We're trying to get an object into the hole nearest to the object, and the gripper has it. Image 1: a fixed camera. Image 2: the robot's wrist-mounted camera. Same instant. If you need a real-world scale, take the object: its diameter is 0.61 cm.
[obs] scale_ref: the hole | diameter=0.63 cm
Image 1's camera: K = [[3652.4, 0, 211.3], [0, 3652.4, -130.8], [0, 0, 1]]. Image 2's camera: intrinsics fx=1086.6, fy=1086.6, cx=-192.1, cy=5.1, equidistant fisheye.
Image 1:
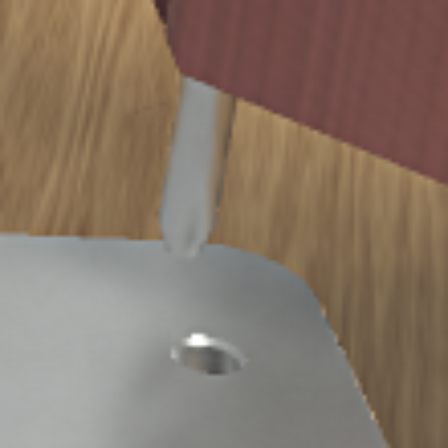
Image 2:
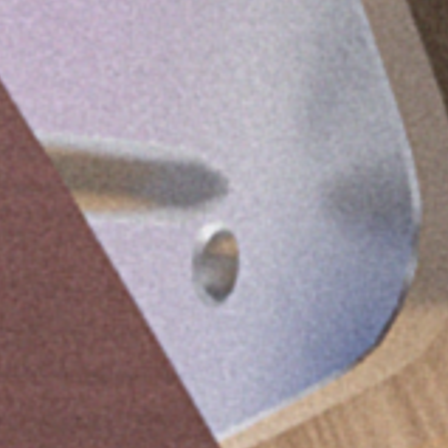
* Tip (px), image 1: (181, 251)
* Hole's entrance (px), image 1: (207, 355)
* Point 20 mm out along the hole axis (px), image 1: (238, 175)
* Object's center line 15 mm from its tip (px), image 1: (203, 118)
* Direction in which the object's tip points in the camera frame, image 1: [-0.15, 0.93, 0.35]
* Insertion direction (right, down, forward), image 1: [-0.15, 0.93, 0.35]
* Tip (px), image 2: (217, 188)
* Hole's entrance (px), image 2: (214, 264)
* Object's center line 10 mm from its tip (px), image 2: (106, 179)
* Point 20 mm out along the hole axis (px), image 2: (4, 253)
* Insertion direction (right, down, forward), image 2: [0.97, 0.14, 0.20]
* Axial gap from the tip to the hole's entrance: 6.1 mm
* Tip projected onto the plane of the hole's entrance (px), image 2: (278, 193)
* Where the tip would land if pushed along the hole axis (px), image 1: (173, 304)
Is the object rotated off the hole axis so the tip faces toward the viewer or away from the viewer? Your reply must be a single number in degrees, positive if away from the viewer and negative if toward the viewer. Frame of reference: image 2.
0
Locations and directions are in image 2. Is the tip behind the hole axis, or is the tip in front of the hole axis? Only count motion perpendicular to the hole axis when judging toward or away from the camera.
In front
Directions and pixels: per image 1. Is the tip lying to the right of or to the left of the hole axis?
Left
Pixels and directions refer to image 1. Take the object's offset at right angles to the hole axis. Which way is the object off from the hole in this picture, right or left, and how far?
Left, 4.3 mm
